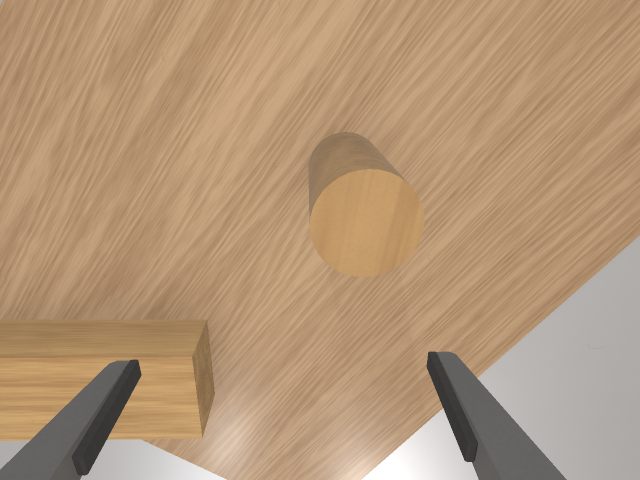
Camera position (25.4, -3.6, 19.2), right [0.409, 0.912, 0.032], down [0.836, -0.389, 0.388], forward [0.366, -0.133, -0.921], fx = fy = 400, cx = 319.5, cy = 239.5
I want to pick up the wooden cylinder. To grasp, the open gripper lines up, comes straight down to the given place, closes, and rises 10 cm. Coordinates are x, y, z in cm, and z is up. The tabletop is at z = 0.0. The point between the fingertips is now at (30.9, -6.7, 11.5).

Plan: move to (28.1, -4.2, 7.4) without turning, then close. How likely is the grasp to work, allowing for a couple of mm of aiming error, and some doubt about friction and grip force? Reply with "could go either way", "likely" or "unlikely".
unlikely
